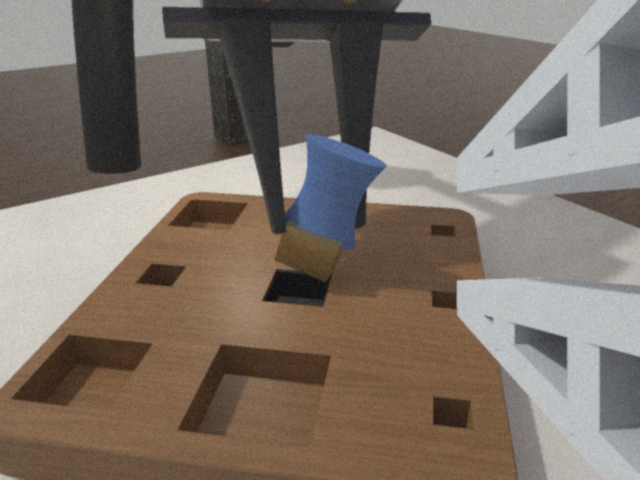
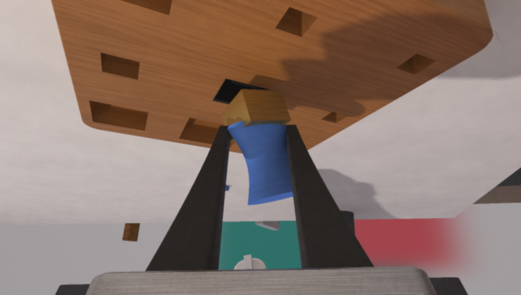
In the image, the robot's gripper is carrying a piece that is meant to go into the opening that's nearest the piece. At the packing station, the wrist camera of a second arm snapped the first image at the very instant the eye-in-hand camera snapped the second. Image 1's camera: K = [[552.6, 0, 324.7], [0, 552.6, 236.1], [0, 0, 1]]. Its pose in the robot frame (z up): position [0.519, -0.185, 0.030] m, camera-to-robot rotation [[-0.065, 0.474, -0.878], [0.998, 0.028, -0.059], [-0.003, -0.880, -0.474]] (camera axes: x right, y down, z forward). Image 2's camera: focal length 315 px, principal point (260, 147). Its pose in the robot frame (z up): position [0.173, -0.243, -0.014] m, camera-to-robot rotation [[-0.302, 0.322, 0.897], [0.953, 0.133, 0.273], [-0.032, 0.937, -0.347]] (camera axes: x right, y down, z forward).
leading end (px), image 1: (307, 260)
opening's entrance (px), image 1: (298, 286)
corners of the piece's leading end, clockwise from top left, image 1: (292, 241), (338, 260), (324, 282), (275, 260)
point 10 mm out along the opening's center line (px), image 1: (298, 266)
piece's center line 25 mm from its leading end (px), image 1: (325, 210)
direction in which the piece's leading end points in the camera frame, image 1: [-0.30, 0.85, 0.43]
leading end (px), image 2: (250, 101)
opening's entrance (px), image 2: (241, 95)
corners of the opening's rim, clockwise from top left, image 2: (226, 79), (269, 90), (253, 109), (214, 100)
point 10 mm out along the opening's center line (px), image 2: (240, 111)
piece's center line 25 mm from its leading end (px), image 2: (263, 145)
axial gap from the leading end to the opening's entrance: 7.6 mm
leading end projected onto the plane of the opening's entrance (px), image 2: (251, 88)
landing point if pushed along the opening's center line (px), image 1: (308, 275)
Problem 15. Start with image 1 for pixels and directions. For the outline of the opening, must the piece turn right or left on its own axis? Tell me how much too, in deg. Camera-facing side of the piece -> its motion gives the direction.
7° right
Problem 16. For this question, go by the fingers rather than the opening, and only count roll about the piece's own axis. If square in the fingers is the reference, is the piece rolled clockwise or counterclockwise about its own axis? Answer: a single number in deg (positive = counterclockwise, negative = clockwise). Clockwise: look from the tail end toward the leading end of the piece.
-30
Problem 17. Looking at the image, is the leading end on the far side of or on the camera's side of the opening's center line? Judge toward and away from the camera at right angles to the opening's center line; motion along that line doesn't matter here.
far side
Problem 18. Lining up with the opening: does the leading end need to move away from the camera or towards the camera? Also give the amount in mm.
8.7 mm towards
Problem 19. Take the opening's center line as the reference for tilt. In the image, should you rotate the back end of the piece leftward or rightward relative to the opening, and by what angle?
Leftward, 18°
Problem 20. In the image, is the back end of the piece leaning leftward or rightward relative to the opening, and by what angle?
Rightward, 18°
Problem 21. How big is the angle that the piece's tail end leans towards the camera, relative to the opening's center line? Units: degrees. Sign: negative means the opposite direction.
-1
